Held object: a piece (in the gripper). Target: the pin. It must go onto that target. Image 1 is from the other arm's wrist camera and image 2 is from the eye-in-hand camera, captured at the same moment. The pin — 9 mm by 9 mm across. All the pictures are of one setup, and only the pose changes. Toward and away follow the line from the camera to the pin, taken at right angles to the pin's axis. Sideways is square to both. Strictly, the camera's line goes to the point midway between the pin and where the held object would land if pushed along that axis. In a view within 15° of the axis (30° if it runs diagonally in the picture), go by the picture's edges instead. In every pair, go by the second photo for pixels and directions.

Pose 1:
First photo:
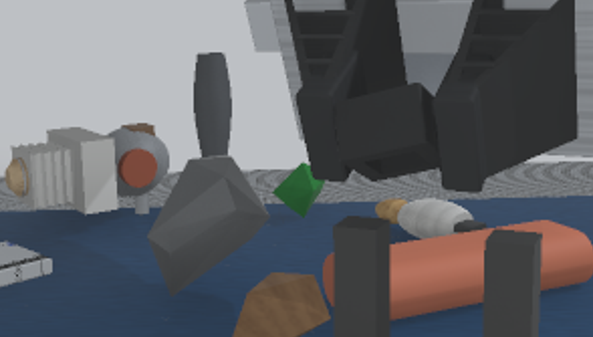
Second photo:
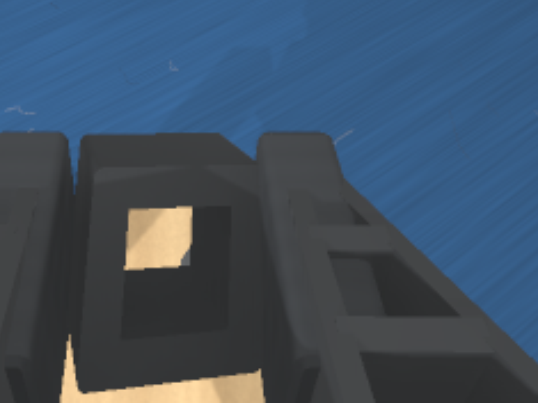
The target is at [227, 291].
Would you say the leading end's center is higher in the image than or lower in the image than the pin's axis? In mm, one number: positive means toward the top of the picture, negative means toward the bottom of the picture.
6.6
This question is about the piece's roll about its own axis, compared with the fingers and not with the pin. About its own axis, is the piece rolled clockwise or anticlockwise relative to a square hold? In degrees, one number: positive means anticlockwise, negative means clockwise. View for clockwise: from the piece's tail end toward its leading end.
-3
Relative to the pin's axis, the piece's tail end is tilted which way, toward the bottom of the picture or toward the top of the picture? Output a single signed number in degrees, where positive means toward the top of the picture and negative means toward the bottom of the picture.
-25
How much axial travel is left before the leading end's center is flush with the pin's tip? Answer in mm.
14.1 mm

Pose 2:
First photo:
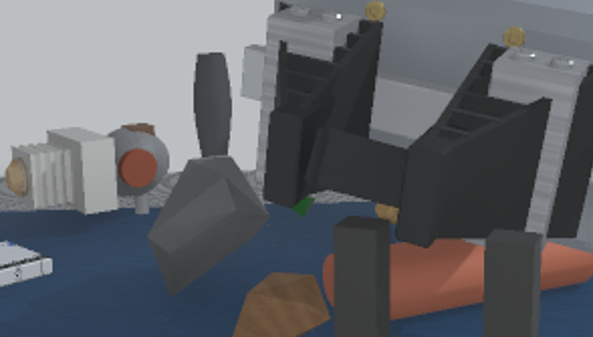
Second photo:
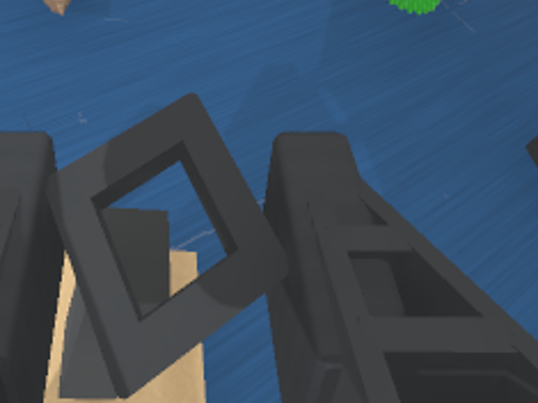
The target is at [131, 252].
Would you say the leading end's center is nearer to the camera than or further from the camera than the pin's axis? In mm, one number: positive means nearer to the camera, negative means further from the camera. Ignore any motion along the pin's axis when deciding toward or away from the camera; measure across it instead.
-1.2
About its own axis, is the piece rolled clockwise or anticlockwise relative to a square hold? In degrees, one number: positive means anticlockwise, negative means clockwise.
29
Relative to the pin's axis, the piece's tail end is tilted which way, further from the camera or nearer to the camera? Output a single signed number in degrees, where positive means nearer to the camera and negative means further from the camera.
19
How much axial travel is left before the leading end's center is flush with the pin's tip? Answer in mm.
5.7 mm
